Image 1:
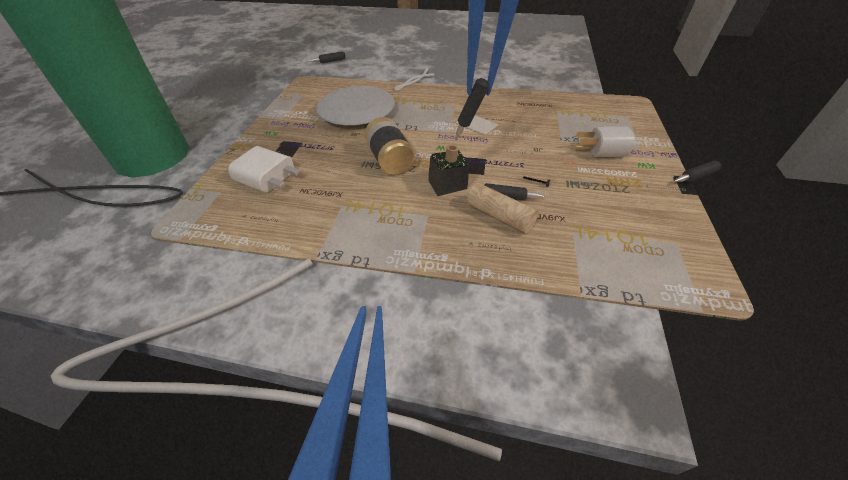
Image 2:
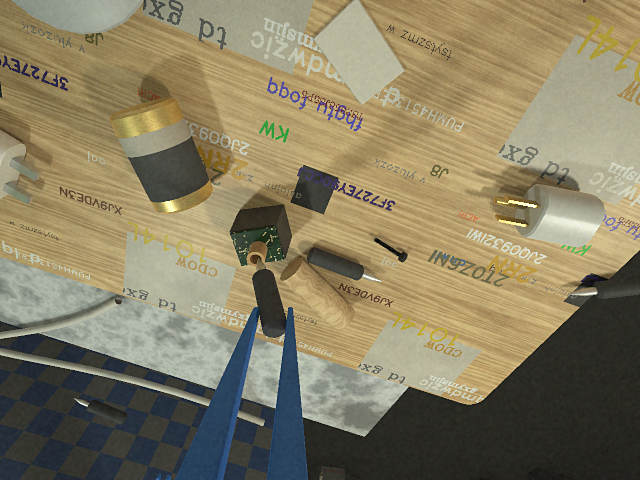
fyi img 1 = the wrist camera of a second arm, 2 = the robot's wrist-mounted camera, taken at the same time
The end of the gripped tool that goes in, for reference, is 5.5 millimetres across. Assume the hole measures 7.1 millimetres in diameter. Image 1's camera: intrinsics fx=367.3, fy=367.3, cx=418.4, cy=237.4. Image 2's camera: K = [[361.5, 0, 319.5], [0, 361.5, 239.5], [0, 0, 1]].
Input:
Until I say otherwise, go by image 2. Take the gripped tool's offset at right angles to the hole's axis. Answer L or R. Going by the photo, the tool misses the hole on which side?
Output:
R
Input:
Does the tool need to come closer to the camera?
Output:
No.
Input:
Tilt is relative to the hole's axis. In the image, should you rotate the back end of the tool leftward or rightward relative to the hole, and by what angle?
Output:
Leftward, 16°
